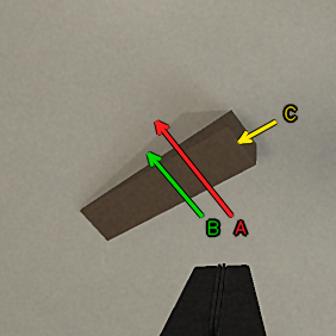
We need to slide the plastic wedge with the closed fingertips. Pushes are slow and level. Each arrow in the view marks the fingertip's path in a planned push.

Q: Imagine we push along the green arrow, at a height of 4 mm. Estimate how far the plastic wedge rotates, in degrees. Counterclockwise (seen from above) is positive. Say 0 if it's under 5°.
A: -40
